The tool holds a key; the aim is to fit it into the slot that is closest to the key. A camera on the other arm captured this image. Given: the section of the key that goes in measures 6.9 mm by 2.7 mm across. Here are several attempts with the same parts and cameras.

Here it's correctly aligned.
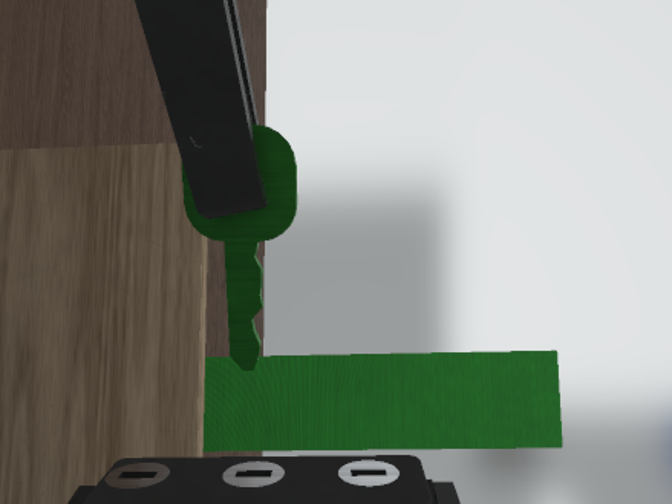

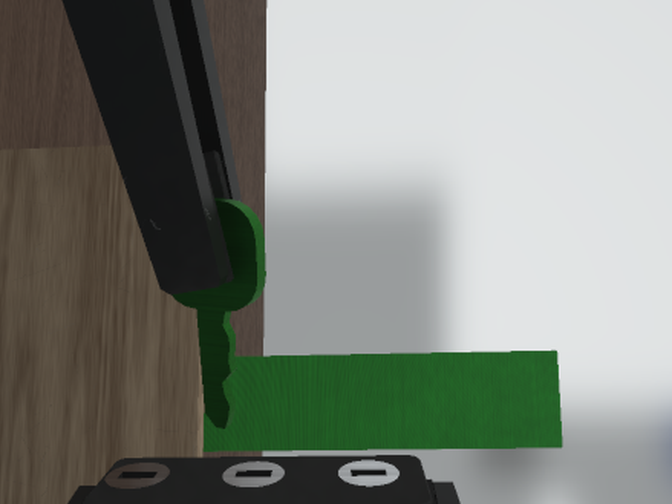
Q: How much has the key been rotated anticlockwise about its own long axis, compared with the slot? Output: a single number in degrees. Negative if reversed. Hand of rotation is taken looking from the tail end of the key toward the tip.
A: -19
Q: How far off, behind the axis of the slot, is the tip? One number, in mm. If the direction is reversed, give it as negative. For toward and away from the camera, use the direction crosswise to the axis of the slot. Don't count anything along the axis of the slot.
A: 3.2
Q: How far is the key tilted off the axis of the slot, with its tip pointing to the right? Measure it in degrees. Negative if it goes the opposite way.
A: 1
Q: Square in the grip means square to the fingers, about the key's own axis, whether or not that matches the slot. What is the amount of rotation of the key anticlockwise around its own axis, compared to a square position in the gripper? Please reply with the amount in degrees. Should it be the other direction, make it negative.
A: -9

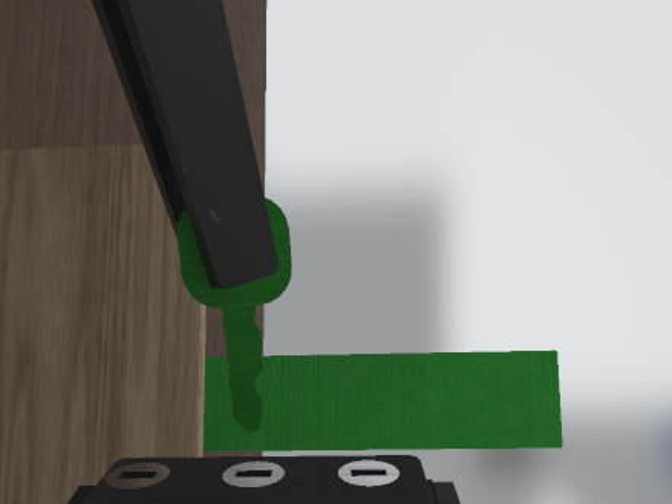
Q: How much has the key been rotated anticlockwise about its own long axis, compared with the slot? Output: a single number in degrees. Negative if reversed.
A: 16
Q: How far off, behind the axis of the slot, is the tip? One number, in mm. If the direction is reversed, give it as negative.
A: -1.7
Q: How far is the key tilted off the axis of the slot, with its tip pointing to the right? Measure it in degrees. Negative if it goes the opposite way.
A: 3
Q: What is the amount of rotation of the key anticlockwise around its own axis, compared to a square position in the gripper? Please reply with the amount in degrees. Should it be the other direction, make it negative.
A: -12

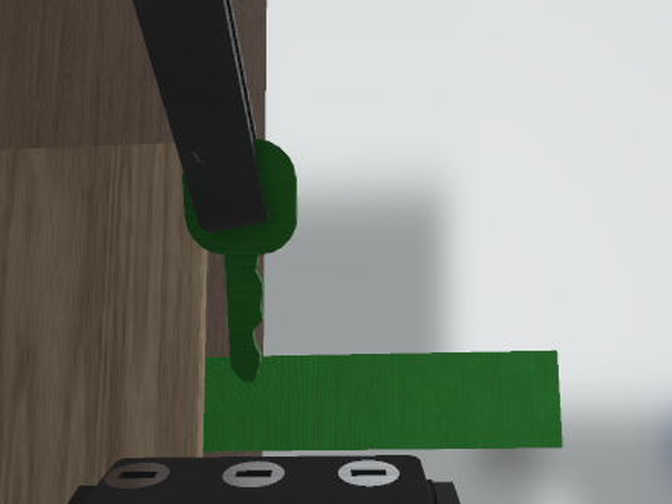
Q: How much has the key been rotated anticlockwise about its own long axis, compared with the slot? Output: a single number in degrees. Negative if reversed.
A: 0
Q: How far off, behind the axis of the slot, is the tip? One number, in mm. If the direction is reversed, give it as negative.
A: 0.0
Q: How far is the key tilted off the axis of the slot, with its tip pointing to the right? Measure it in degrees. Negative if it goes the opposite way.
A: 0
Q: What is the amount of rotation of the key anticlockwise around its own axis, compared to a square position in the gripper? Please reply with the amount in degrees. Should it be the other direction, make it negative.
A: -2

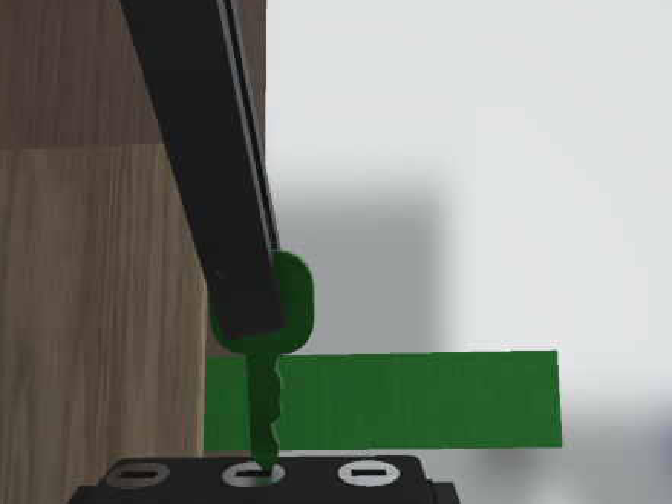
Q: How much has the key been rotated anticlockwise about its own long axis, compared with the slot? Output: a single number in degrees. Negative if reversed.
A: -2
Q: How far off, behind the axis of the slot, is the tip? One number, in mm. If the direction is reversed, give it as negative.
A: 2.6
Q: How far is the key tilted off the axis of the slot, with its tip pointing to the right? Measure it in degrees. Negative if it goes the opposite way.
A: 0
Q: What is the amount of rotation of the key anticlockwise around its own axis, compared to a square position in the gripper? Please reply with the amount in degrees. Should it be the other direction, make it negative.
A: 0
